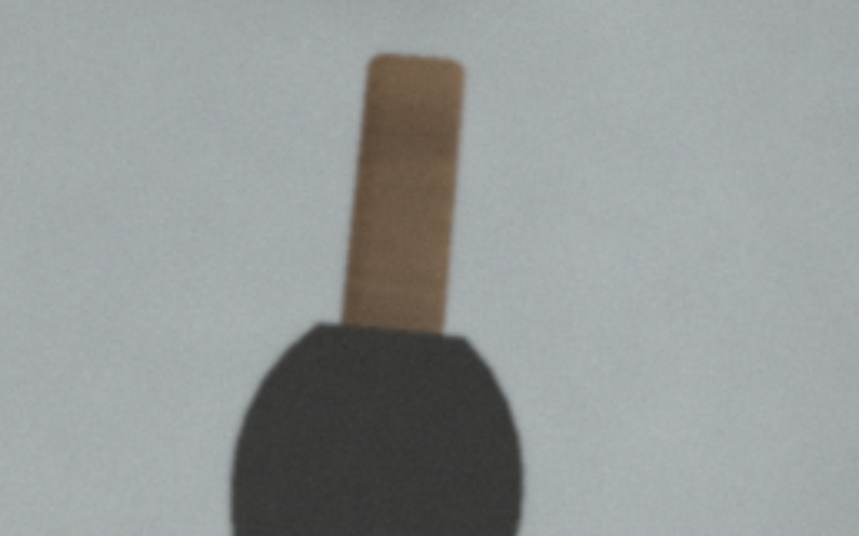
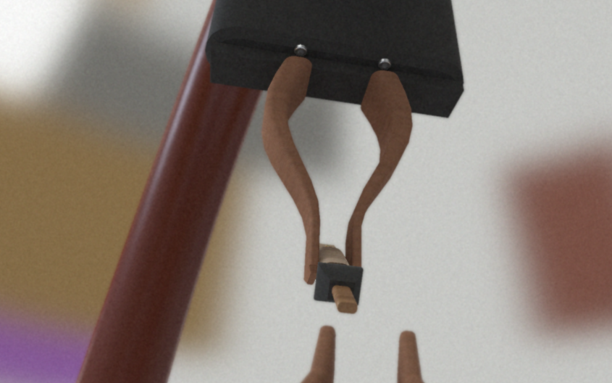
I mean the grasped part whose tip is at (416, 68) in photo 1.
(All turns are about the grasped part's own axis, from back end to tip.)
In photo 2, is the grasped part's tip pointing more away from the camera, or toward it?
Toward
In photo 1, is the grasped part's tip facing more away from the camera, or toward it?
Away
